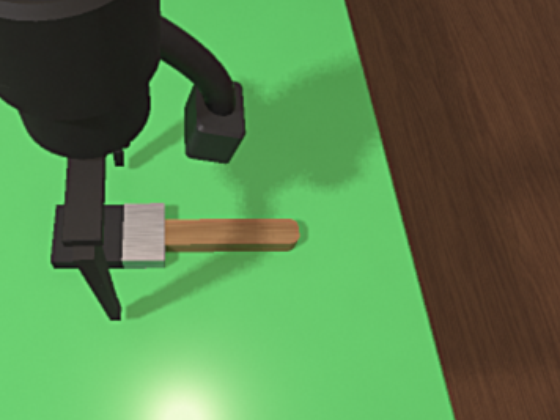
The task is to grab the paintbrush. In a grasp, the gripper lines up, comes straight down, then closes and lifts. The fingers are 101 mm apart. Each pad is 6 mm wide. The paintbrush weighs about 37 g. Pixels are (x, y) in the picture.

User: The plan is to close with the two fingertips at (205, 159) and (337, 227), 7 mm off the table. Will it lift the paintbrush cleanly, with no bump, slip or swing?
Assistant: No
